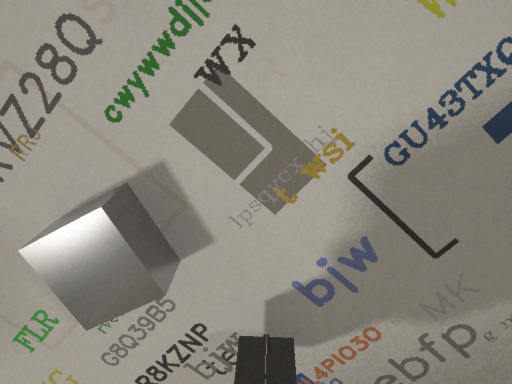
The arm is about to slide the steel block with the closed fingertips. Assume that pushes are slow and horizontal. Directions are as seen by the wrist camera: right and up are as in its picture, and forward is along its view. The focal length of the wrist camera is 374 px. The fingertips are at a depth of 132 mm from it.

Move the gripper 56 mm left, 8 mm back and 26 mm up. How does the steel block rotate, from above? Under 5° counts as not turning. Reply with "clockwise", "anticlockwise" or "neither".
clockwise
